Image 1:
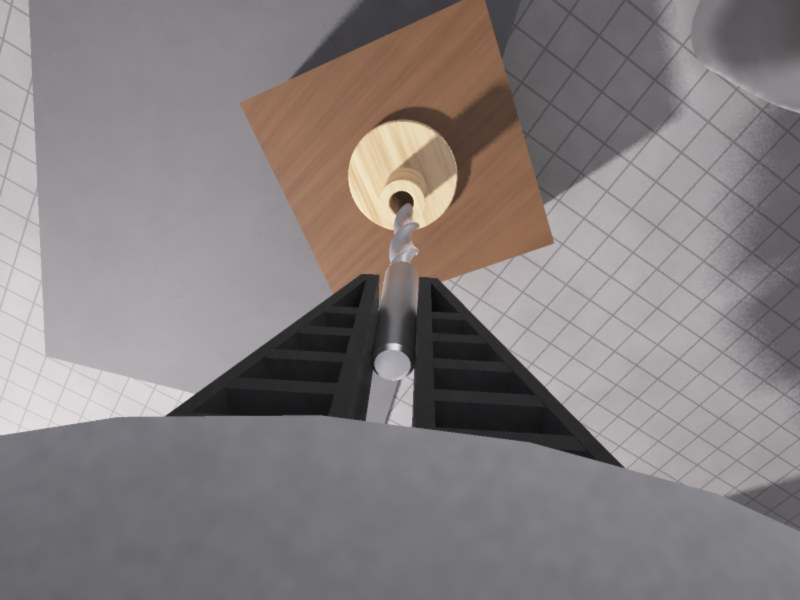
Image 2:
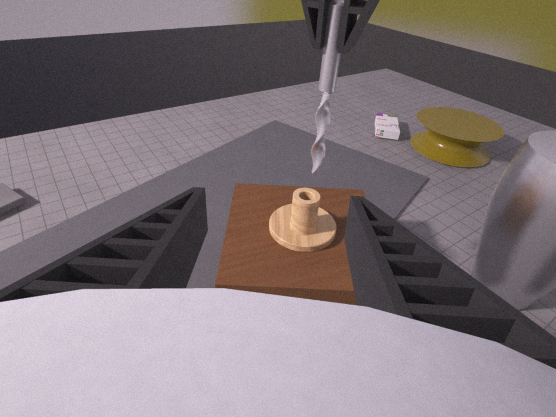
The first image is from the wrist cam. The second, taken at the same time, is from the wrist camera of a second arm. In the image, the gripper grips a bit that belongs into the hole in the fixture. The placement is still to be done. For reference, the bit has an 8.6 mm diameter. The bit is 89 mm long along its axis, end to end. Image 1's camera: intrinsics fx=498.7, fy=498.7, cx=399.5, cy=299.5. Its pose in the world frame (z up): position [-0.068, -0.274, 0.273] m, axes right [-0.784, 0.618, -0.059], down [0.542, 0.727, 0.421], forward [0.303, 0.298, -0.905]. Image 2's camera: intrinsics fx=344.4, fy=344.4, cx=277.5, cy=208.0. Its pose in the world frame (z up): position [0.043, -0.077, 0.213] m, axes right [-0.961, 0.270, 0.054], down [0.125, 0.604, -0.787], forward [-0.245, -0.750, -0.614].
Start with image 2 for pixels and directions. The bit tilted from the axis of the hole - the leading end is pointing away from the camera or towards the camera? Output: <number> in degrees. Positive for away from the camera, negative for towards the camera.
3

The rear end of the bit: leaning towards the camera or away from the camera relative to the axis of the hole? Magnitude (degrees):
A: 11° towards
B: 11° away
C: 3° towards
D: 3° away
C
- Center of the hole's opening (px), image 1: (401, 203)
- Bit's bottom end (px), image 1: (407, 214)
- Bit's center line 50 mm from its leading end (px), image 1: (401, 276)
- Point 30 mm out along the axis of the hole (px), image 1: (396, 225)
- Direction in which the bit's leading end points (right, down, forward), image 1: [0.05, -0.47, 0.88]
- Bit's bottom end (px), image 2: (315, 169)
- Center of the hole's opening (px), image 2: (306, 195)
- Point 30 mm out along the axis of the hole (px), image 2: (311, 154)
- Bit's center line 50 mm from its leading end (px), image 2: (326, 89)
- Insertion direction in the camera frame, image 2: [-0.05, 0.79, 0.61]
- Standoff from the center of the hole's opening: 19.9 mm
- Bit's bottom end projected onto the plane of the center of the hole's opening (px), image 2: (311, 196)
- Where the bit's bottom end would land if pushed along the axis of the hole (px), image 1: (410, 201)

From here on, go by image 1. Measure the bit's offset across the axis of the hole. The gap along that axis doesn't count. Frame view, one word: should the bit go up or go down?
down

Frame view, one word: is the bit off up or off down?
up
